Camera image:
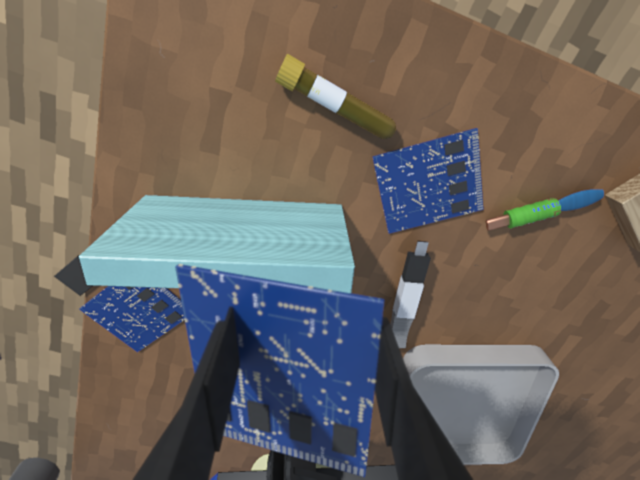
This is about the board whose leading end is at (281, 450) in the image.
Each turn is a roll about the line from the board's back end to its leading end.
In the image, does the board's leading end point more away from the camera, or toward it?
away
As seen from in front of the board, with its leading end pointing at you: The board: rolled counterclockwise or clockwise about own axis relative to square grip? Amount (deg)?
counterclockwise, 18°
